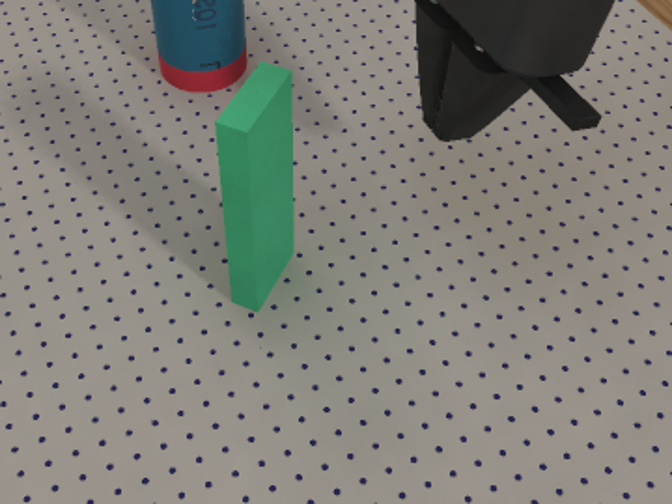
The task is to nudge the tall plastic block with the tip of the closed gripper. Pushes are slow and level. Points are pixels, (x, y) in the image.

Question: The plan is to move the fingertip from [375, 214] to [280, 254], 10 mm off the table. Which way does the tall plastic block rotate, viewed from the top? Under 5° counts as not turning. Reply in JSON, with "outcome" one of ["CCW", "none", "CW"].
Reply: {"outcome": "CCW"}
